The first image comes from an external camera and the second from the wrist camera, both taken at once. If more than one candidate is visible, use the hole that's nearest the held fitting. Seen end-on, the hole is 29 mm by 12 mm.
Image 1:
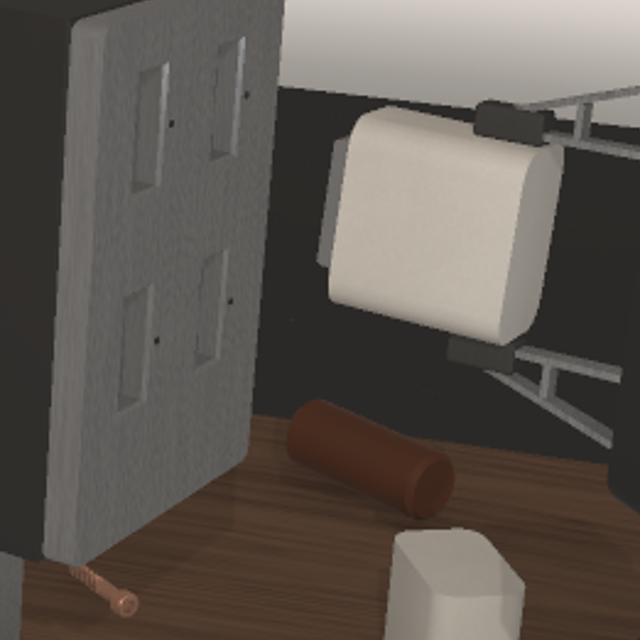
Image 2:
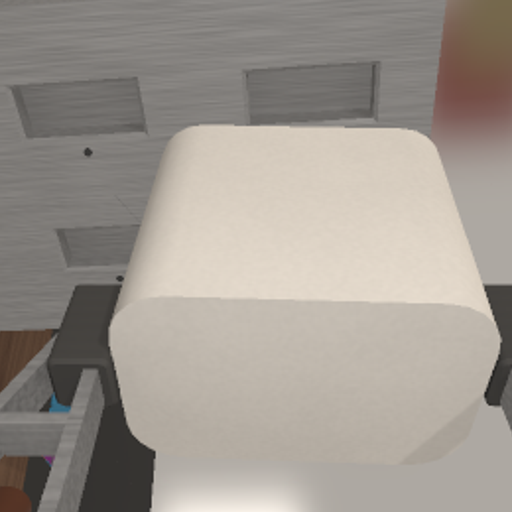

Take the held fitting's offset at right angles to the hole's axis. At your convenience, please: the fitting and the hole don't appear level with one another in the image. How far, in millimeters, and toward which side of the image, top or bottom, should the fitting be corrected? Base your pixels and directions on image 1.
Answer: Toward the top, 5.5 mm
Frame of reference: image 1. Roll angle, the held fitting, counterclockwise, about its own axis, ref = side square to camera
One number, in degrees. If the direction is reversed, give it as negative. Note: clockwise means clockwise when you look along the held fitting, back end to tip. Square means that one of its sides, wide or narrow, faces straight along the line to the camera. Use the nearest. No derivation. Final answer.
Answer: +14.4
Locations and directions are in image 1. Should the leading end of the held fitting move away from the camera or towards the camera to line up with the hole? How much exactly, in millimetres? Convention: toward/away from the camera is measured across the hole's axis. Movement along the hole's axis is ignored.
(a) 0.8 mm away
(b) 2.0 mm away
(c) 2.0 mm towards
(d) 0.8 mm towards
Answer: b
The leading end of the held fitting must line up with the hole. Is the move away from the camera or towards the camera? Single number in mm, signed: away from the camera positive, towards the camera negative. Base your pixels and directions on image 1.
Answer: +2.0
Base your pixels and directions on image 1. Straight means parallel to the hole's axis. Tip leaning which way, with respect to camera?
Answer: Toward the camera.
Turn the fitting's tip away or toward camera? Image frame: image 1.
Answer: away
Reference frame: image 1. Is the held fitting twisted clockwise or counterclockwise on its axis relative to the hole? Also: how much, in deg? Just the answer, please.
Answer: 3.9° clockwise
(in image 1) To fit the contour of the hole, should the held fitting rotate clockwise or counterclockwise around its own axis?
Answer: Counterclockwise
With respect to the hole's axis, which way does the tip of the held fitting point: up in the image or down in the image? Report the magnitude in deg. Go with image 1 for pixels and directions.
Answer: 0.9° up
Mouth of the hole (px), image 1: (149, 131)
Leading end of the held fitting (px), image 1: (335, 197)
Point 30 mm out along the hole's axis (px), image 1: (264, 156)
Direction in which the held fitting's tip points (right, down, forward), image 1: [-0.88, -0.23, 0.42]
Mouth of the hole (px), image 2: (311, 97)
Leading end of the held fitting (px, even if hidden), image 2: (297, 188)
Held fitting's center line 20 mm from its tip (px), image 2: (298, 258)
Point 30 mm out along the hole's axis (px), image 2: (318, 154)
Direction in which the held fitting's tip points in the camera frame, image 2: [0.04, -0.70, 0.71]
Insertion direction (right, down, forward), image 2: [0.02, -0.67, 0.74]
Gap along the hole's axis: 50.3 mm
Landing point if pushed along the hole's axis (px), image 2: (290, 82)
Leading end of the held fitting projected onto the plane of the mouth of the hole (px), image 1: (140, 154)
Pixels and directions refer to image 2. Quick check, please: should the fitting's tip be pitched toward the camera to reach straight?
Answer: No
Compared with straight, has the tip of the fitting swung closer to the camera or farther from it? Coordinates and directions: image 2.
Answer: closer
